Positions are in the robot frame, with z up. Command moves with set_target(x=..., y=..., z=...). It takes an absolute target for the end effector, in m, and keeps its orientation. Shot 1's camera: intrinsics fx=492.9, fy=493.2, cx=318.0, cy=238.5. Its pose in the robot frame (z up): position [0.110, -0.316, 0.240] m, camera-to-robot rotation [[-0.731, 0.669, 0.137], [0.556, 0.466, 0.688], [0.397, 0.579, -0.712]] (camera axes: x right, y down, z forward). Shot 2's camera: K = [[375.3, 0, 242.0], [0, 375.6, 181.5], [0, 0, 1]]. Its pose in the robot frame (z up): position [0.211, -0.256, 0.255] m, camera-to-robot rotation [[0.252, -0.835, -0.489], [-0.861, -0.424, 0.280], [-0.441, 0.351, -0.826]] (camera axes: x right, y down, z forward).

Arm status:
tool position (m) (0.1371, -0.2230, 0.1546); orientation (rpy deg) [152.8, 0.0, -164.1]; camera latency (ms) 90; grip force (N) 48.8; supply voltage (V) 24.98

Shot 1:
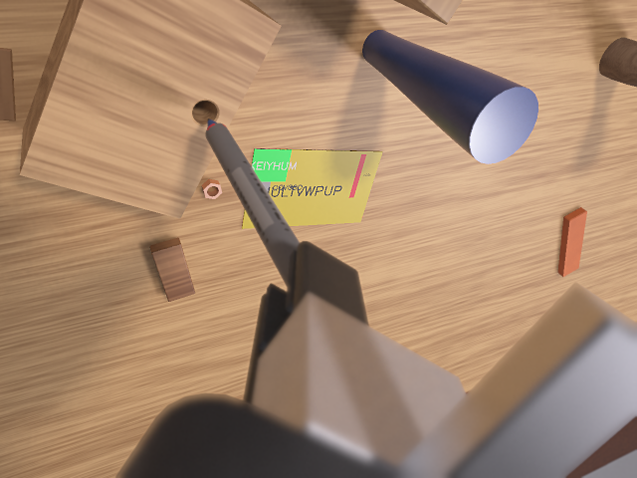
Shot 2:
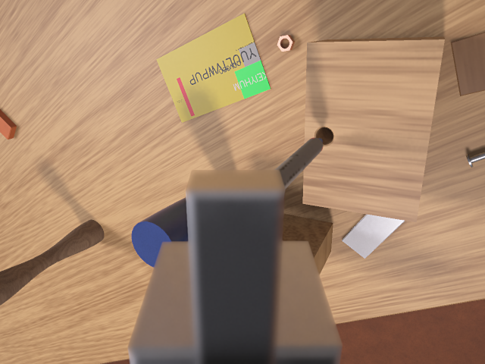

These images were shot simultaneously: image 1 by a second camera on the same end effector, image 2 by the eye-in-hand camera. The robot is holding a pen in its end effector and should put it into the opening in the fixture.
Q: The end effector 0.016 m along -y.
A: set_target(x=0.1371, y=-0.2390, z=0.1546)
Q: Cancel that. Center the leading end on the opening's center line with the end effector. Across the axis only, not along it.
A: set_target(x=0.1371, y=-0.2228, z=0.1546)
